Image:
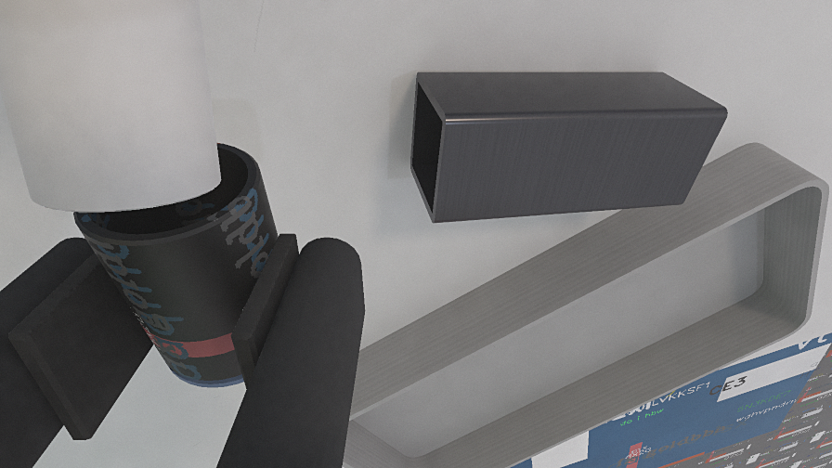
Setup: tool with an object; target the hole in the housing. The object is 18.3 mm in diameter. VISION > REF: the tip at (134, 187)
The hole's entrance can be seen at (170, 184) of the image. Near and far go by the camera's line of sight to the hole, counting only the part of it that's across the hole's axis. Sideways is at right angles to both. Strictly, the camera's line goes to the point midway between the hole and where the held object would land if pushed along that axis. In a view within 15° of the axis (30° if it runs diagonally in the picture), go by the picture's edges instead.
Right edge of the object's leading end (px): (219, 178)
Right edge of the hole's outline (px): (243, 161)
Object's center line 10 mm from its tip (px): (116, 95)
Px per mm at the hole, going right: 8.7
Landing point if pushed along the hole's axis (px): (145, 210)
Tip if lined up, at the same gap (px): (161, 162)

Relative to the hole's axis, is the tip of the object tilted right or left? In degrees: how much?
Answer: 13° left

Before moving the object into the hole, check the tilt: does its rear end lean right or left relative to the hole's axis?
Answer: Right

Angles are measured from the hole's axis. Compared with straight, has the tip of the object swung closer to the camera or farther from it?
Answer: closer

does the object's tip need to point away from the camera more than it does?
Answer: yes

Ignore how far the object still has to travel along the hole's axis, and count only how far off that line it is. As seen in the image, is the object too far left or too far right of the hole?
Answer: Too far left

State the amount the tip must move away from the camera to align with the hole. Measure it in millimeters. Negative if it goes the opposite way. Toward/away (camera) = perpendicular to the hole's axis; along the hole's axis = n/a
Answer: 3.8

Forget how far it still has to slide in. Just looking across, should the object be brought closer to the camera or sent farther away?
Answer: farther away
